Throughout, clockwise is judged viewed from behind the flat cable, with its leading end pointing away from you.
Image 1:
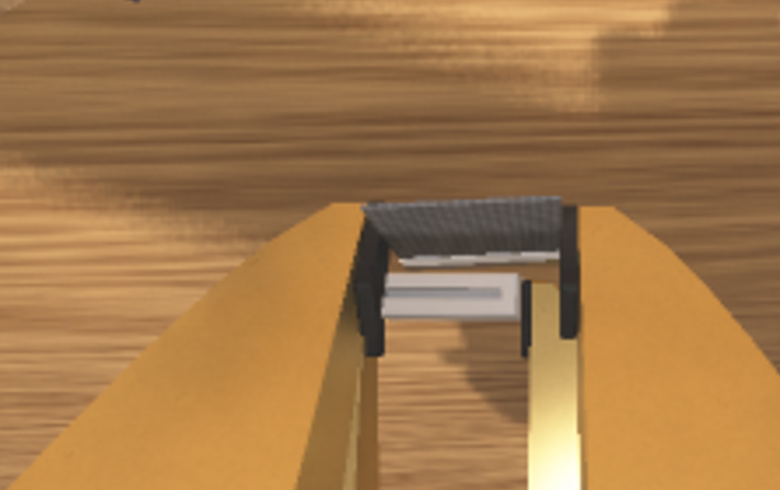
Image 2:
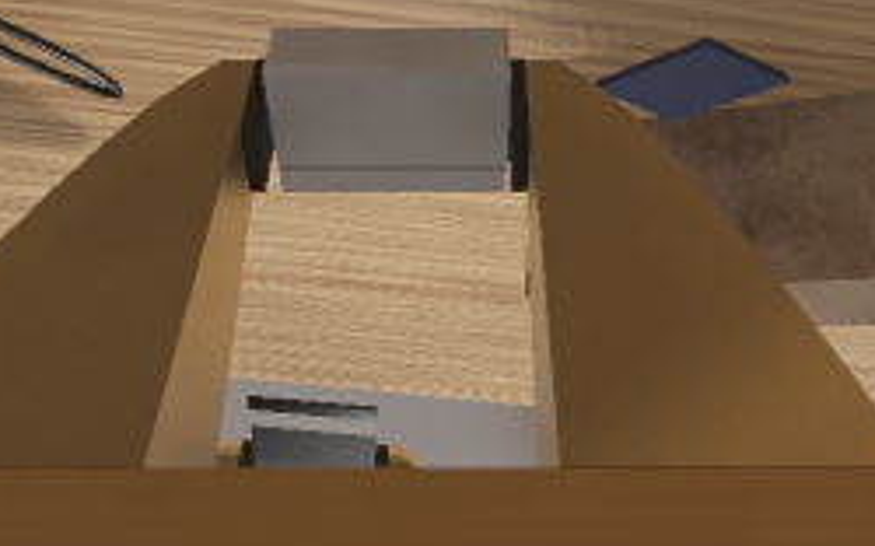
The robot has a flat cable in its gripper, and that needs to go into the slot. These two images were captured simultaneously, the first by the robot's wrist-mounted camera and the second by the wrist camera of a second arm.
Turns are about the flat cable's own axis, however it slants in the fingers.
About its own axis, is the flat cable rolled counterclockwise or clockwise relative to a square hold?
Counterclockwise
